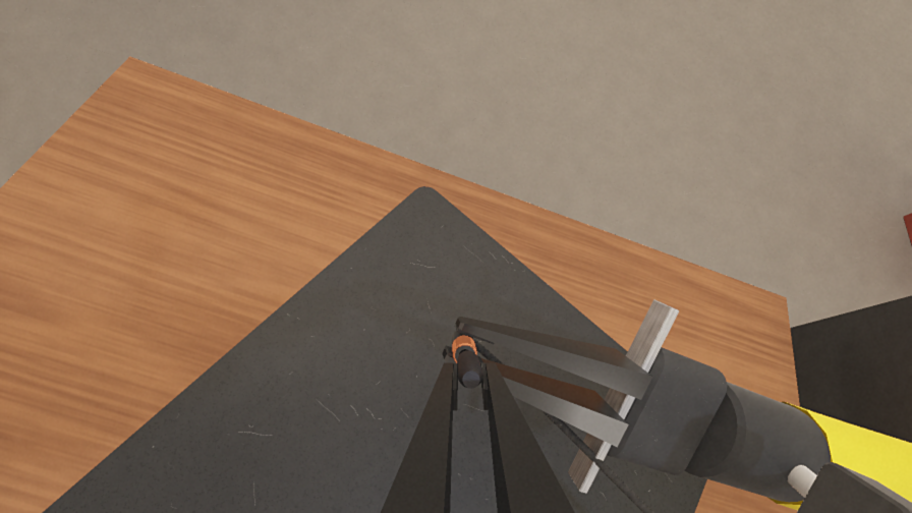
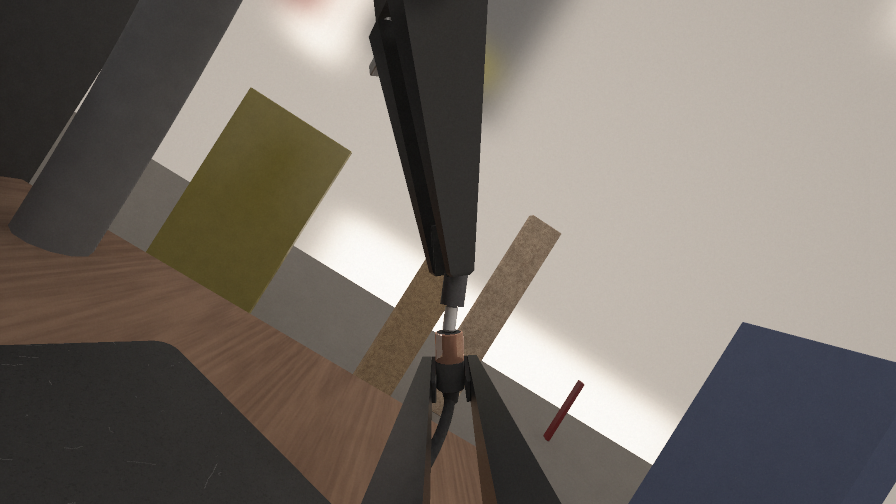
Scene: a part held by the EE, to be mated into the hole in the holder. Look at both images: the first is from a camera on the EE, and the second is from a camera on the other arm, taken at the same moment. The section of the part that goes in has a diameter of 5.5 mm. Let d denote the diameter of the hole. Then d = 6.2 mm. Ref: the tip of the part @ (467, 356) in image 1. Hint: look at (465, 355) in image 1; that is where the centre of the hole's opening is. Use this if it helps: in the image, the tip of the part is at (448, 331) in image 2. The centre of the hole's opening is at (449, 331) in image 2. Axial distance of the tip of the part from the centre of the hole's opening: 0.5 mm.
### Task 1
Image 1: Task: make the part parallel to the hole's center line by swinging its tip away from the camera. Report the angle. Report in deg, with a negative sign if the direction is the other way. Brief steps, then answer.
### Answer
If it were straight, the part would be seen about 22° from end-on
It's seen about 11° from end-on
Its tail end leans 22 - 11 = 11° nearer to the camera, so its tip points further from the camera
Answer: -11
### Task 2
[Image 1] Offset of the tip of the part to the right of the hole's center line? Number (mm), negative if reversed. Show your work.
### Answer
Tip at (467, 356), hole at (465, 355)
Gap along the axis ≈ 0.5 mm
Pushed straight in, it lands at (467, 356)
Its miss has a component of 1.9 px to the right
Scale that way ≈ 2.03 px/mm
Offset = 1.9 / 2.03 = 0.9 mm
Answer: +0.9
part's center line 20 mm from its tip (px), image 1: (468, 365)
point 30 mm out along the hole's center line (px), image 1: (469, 382)
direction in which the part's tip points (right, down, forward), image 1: [0.00, 0.05, 1.00]
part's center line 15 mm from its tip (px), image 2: (453, 295)
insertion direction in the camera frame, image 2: [0.03, 1.00, 0.03]
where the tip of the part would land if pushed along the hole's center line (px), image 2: (448, 332)
